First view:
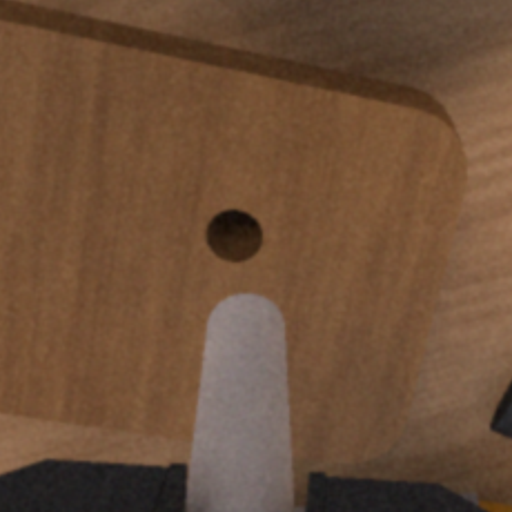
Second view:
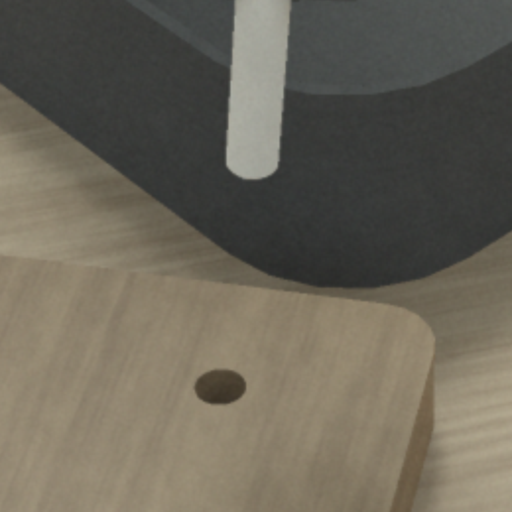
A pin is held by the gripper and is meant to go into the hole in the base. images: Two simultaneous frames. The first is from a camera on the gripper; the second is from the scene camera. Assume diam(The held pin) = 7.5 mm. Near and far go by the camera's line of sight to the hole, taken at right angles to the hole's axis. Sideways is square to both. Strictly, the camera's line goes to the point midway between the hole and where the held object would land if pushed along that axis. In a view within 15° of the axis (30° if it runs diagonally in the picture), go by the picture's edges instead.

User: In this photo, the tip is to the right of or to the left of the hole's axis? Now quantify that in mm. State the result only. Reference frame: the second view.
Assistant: 6.7 mm right

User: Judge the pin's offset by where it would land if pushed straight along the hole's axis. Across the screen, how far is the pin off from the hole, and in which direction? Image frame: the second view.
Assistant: 6.7 mm to the right

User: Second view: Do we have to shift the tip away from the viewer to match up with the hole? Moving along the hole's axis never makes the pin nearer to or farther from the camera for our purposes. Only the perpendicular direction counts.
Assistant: no

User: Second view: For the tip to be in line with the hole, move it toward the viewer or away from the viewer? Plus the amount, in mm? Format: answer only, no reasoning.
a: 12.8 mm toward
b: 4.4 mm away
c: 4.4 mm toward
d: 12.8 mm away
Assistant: c
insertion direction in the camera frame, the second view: [0.05, 0.72, 0.69]
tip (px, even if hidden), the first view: (246, 323)
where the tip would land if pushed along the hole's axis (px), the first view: (278, 203)
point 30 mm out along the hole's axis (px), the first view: (199, 328)

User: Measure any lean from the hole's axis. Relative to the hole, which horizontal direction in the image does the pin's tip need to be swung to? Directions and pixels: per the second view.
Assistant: Right
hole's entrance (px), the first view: (234, 236)
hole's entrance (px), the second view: (220, 386)
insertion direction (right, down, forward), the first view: [-0.09, -0.33, 0.94]
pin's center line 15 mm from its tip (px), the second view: (257, 85)
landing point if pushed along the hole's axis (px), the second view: (262, 364)
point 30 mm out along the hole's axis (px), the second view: (209, 238)
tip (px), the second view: (251, 167)

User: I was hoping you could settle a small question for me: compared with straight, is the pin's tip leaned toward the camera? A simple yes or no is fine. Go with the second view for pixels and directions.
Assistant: No

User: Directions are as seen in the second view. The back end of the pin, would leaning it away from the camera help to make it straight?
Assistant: Yes
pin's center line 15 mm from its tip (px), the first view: (243, 402)
